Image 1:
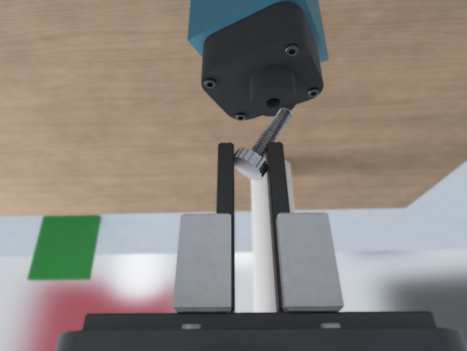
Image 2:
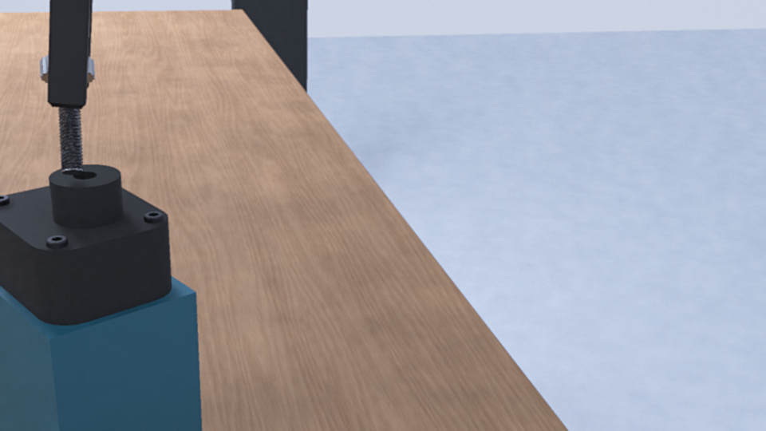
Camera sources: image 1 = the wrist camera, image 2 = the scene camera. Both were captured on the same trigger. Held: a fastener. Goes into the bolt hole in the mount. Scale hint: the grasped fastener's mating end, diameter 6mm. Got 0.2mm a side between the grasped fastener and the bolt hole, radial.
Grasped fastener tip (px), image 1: [285, 112]
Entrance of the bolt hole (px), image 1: [273, 103]
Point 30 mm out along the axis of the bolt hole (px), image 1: [278, 166]
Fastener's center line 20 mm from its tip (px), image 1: [261, 147]
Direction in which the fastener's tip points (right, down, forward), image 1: [0.55, -0.76, 0.35]
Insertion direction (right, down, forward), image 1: [-0.01, -0.90, 0.43]
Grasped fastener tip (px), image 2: [72, 172]
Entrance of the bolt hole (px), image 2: [85, 175]
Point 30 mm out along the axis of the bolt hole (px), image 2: [75, 68]
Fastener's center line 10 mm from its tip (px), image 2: [70, 136]
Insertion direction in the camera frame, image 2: [-0.04, 0.93, 0.37]
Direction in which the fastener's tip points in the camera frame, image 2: [0.11, 0.98, -0.18]
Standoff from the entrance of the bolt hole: 2.9 mm
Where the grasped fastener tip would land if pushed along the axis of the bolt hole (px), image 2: [73, 182]
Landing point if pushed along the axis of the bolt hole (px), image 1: [285, 107]
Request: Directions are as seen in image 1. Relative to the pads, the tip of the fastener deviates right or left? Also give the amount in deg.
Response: 33.4° right
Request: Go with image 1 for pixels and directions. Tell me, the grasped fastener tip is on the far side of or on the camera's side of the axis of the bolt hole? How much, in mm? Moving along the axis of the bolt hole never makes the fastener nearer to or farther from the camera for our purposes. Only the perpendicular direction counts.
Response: 3.7 mm to the far side
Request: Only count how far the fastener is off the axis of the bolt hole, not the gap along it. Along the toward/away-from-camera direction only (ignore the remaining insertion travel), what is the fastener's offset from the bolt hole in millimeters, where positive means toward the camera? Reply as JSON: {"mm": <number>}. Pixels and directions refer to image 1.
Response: {"mm": -3.7}
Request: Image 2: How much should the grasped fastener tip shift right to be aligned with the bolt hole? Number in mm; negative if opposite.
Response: 3.2
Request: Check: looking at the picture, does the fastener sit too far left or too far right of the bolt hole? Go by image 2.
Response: Too far left
